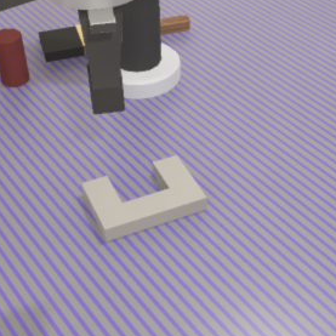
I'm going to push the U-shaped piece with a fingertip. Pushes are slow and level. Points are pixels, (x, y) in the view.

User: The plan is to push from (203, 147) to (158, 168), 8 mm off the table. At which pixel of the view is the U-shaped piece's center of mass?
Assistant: (145, 199)

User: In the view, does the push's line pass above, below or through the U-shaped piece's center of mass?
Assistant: Above it

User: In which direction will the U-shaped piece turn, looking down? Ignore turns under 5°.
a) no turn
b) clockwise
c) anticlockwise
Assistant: c
